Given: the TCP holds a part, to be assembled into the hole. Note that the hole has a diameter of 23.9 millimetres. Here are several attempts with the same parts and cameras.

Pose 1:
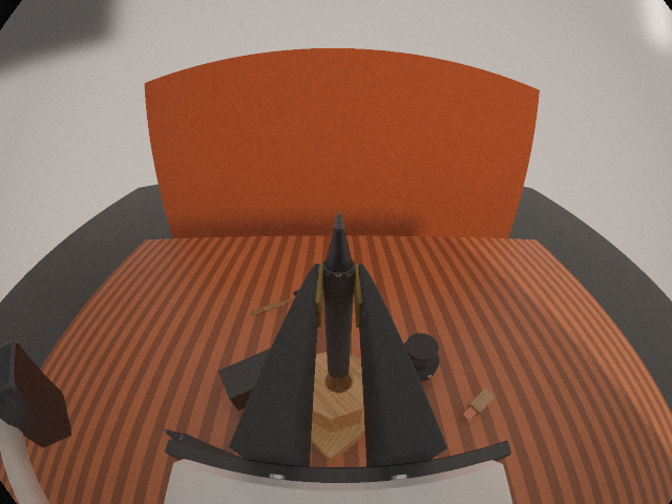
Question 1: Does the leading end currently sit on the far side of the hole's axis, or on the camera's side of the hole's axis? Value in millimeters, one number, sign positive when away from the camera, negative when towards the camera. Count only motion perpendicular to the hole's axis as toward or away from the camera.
0.0
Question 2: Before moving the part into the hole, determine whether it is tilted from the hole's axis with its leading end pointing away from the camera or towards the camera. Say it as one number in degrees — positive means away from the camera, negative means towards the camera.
0
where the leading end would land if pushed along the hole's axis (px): [338, 380]
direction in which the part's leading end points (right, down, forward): [-0.01, 0.84, 0.54]

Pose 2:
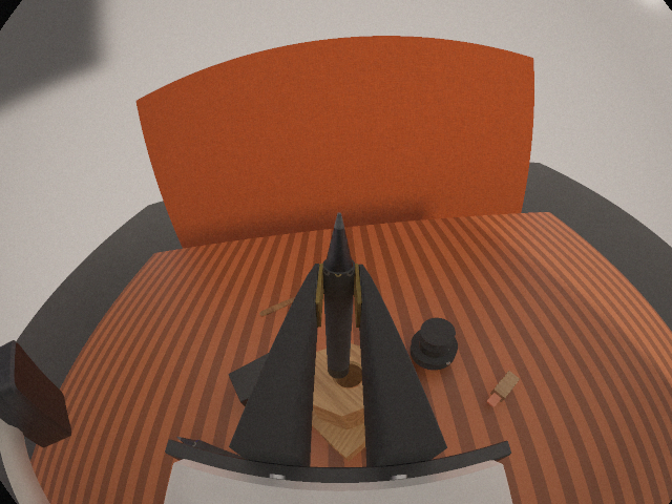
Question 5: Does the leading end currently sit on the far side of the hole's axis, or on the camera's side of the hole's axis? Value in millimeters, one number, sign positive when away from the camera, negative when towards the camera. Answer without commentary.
+4.3
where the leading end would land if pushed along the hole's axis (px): [338, 372]
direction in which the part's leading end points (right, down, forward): [-0.01, 0.84, 0.54]

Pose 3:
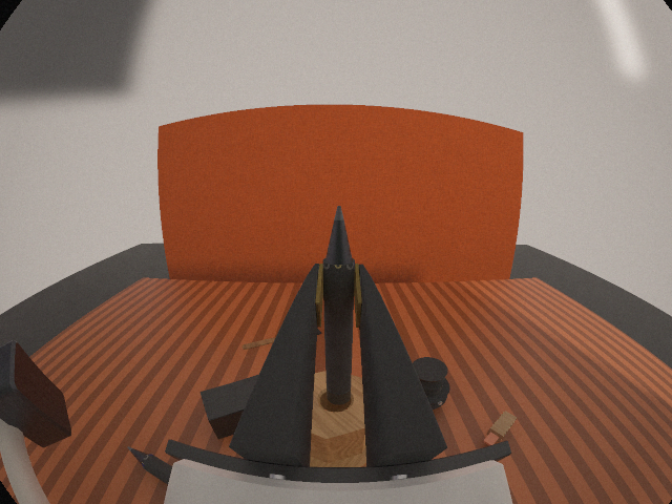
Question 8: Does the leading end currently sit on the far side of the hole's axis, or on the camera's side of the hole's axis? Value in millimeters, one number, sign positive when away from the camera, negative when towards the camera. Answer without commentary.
-0.1
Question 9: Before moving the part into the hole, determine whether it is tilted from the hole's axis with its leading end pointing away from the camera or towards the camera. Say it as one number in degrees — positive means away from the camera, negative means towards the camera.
0
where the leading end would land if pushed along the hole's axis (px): [338, 398]
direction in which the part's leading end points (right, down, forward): [-0.01, 0.96, 0.27]

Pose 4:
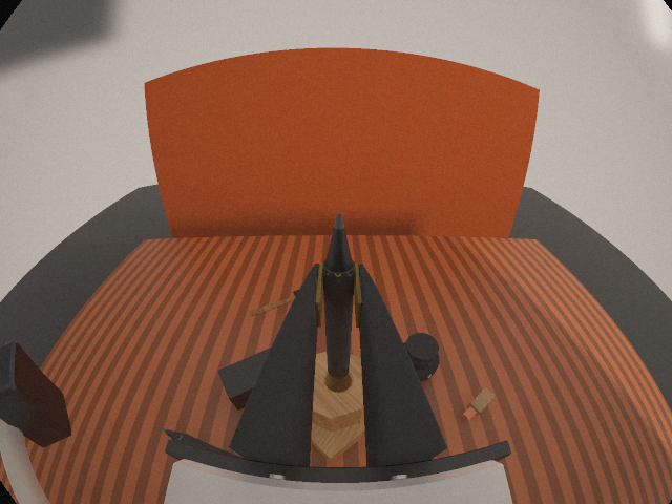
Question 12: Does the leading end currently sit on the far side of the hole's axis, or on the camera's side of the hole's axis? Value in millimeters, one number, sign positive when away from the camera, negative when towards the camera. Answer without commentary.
+0.1
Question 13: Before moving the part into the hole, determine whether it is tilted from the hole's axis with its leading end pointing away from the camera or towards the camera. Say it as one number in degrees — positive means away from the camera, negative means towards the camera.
0
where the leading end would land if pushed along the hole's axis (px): [338, 379]
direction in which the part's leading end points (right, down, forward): [-0.01, 0.84, 0.54]

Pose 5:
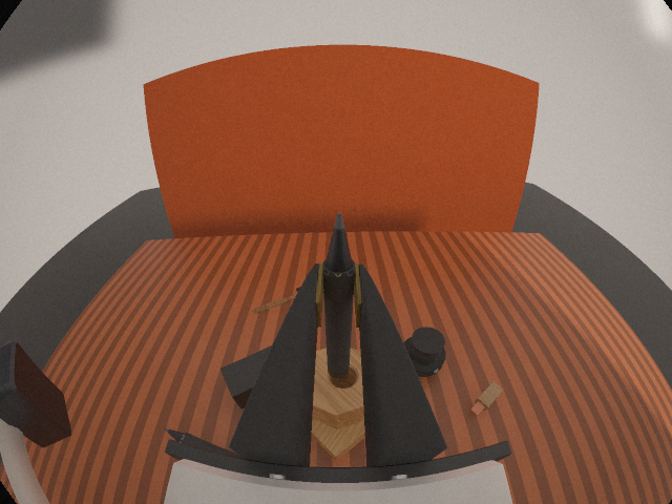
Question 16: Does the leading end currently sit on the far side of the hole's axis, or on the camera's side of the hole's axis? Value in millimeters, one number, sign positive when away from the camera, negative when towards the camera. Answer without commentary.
0.0
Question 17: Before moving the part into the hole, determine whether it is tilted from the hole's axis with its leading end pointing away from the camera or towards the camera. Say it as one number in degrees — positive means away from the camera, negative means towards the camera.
0
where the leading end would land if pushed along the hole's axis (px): [338, 375]
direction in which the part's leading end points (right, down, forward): [-0.01, 0.84, 0.54]

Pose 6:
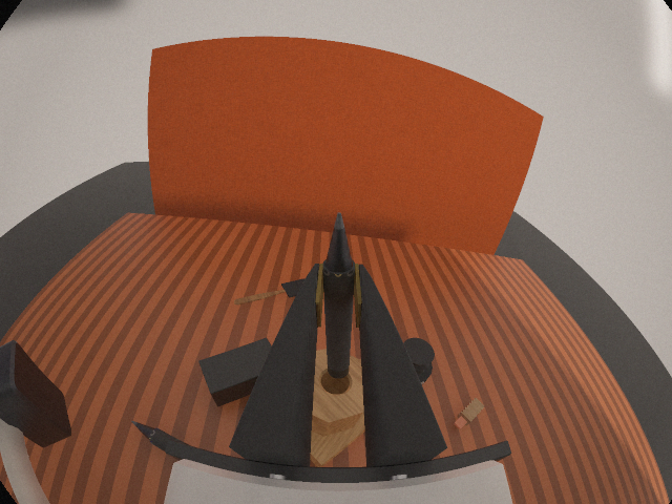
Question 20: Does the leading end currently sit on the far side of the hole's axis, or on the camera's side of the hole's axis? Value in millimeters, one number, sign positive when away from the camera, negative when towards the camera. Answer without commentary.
+9.3
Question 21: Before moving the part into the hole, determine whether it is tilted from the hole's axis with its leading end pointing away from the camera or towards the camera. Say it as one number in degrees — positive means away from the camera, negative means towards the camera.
+3
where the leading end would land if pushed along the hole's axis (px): [337, 371]
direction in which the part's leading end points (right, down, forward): [-0.01, 0.84, 0.54]

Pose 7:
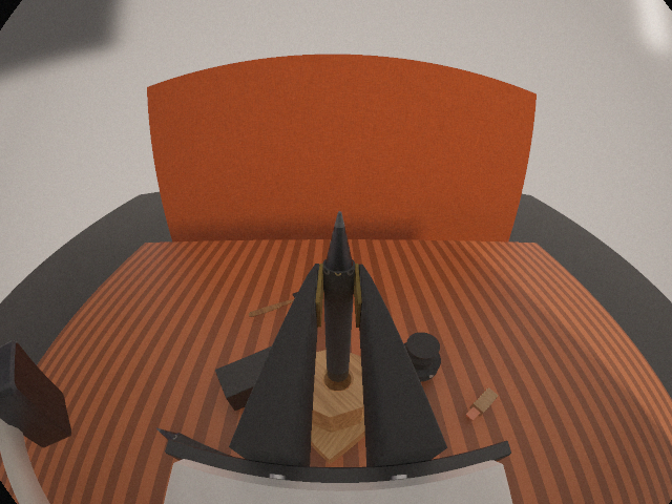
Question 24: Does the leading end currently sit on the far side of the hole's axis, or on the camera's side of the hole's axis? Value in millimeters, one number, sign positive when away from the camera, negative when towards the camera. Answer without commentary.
-2.1
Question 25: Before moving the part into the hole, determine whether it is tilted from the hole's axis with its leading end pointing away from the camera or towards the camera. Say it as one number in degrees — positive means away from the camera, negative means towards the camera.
0
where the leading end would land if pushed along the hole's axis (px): [337, 380]
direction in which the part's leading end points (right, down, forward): [-0.02, 0.86, 0.51]

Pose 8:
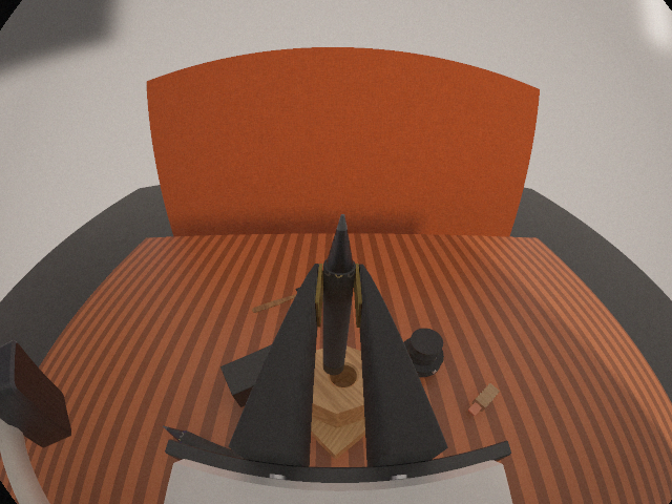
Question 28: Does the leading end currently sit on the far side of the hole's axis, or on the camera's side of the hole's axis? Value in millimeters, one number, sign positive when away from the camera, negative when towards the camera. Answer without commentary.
+1.2
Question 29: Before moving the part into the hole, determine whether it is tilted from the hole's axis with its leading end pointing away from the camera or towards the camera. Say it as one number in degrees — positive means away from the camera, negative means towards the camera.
+2
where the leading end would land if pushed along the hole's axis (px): [333, 373]
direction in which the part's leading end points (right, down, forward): [-0.06, 0.82, 0.57]
